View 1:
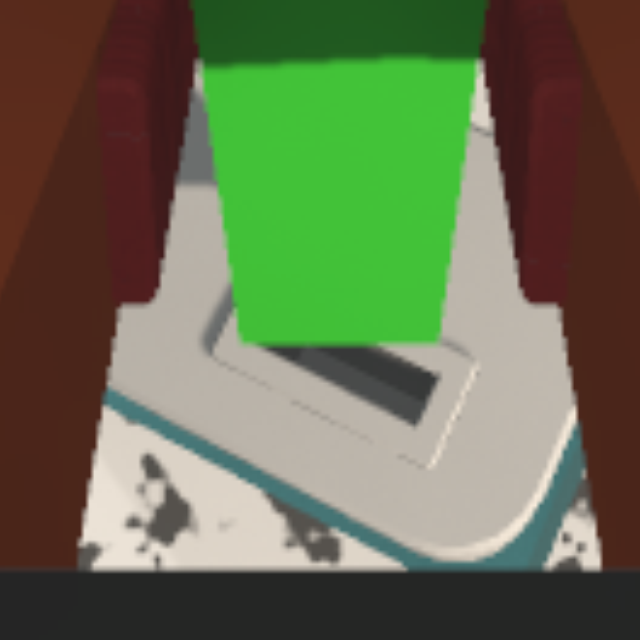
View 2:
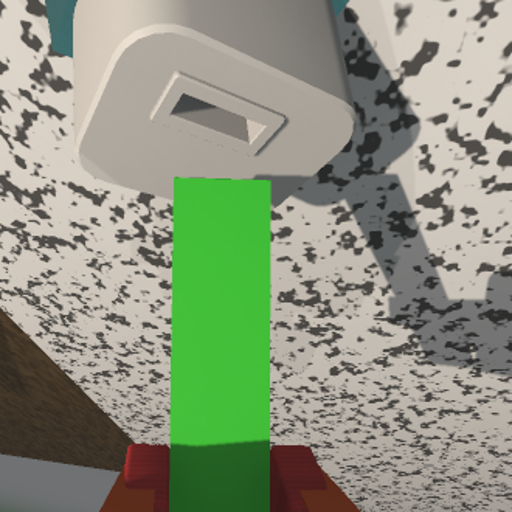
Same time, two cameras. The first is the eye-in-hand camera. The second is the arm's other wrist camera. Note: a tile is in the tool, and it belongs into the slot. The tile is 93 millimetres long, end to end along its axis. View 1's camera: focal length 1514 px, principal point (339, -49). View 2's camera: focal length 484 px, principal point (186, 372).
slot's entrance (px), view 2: (218, 120)
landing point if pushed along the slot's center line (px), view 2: (214, 126)
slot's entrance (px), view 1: (342, 357)
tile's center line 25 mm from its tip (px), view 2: (220, 301)
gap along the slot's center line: 14.7 mm

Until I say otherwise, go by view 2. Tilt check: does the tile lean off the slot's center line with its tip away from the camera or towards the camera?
towards

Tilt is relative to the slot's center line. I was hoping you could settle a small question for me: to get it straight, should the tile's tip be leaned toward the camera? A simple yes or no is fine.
No
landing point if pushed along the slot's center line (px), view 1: (349, 343)
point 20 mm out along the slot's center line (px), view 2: (228, 200)
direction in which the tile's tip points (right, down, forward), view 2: [0.01, -1.00, 0.06]
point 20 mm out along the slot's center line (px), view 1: (327, 328)
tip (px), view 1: (339, 321)
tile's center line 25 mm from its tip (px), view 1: (339, 210)
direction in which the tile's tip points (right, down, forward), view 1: [0.00, 0.58, 0.81]

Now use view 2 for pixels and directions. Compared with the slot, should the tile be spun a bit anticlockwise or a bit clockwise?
clockwise

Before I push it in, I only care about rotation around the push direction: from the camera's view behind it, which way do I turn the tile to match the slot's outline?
Clockwise
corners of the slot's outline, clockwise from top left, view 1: (272, 292), (438, 375), (415, 425), (248, 340)
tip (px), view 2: (221, 183)

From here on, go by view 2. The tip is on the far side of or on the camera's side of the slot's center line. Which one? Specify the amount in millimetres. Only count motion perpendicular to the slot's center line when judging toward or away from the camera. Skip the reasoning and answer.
1.3 mm to the far side

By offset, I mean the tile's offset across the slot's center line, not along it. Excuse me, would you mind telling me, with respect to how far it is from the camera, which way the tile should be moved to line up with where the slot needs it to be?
Nearer the camera

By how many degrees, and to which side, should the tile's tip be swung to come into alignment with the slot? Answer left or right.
7 degrees, left

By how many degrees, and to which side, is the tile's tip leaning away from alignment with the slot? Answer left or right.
7 degrees, right

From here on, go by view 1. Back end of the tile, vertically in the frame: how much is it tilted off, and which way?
13°, up

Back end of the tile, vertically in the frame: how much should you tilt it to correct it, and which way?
13°, down

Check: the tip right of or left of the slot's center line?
right

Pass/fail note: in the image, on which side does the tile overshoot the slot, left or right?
Right
